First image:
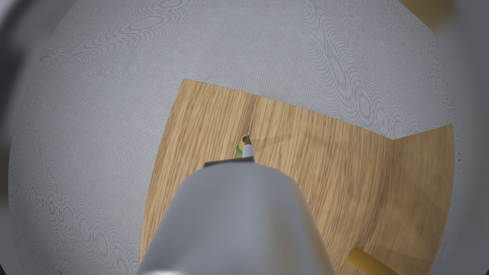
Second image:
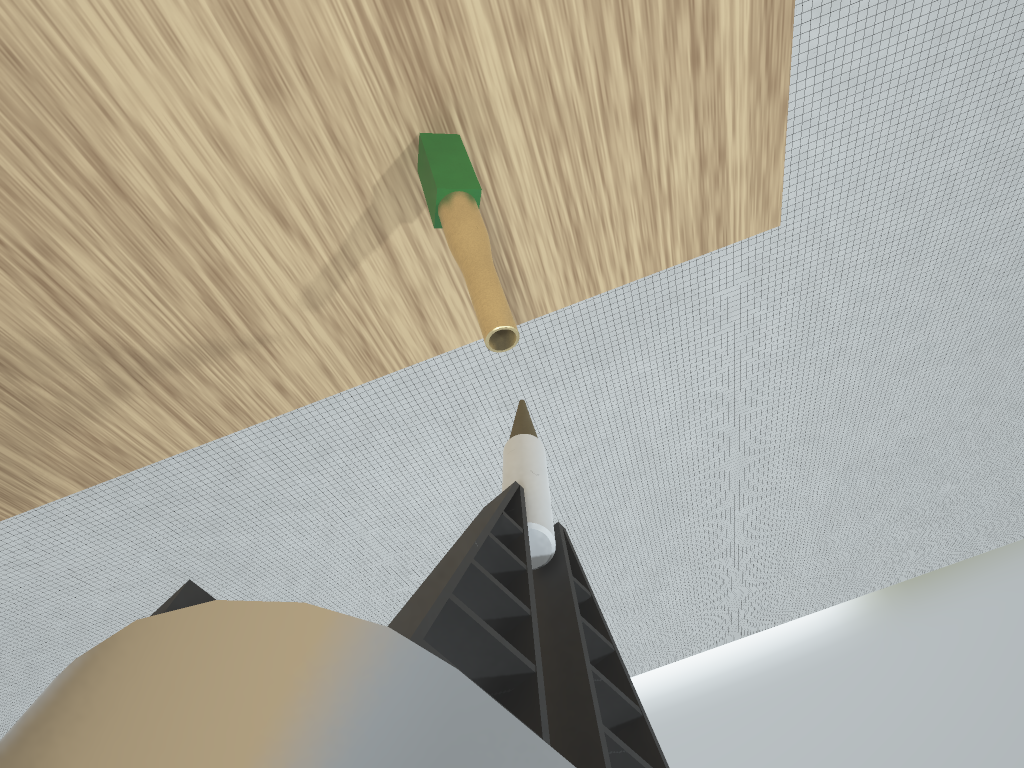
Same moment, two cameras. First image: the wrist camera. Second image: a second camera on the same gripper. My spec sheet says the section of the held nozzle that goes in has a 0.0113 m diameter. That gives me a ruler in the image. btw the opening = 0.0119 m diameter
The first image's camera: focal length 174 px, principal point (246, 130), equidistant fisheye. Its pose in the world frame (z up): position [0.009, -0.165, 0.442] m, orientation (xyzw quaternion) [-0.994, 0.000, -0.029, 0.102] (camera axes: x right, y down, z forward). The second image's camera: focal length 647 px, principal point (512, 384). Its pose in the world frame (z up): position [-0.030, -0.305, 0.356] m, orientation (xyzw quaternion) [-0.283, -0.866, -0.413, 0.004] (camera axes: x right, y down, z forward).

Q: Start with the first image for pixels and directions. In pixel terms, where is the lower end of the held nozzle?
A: (247, 135)

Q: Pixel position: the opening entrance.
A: (246, 139)

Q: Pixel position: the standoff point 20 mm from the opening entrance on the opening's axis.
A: (246, 137)

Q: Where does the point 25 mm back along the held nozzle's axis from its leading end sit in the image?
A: (248, 142)

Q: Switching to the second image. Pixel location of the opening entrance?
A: (502, 340)

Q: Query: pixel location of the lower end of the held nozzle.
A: (522, 402)

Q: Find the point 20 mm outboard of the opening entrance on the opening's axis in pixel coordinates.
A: (514, 373)

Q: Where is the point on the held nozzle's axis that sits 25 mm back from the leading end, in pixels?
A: (523, 427)

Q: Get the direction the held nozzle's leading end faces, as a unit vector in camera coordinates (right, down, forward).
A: [0.00, -0.33, 0.94]

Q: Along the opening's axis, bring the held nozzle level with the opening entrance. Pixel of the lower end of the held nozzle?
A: (501, 341)

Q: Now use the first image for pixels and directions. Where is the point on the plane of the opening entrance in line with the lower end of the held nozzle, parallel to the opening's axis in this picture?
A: (246, 139)

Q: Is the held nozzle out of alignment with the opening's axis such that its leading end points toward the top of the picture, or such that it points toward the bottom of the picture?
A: up

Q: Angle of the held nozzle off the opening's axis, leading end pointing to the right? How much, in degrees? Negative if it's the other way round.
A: 2.8

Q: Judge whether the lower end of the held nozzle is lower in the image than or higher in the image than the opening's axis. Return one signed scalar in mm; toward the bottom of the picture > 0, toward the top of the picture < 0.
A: 0

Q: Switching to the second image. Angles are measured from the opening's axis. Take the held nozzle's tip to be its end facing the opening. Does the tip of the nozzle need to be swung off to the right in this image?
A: No.

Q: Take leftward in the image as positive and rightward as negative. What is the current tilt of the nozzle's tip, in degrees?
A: -5.7°
